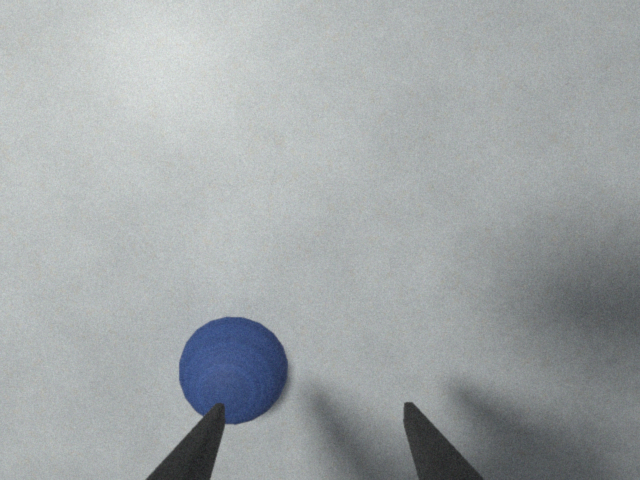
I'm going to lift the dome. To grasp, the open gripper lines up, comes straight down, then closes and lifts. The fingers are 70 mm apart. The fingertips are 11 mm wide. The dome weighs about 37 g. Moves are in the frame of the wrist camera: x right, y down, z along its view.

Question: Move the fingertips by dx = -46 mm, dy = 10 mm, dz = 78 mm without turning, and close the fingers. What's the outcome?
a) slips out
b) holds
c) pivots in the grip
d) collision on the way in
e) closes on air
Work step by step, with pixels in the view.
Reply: Open fingertips: (169, 379) and (295, 378)
Their height above the table: 10 mm
Way in: clear.
The fingers overlap it by 21 mm from their tips.
Width at the pads: 57 mm
Once gripped, the pads press on it about 20° from head-on.
Weight: about 37 g
Center of mass: (231, 377), 2 mm horizontally from the middle of where it's gripped
The pads can hold that.
Answer: b

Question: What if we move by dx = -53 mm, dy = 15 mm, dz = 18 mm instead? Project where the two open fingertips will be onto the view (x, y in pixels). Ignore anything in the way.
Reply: (111, 432) and (273, 431)

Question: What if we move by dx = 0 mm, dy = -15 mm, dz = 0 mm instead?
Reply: (225, 374) and (403, 373)

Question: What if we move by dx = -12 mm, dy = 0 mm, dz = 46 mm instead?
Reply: (219, 379) and (362, 378)

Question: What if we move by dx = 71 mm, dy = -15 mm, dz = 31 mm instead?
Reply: (393, 356) and (546, 355)

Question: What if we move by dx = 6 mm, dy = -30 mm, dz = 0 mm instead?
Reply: (240, 337) and (418, 337)

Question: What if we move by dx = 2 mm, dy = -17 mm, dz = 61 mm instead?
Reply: (252, 338) and (386, 337)

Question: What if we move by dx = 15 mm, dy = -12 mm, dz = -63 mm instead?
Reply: (235, 457) and (505, 456)
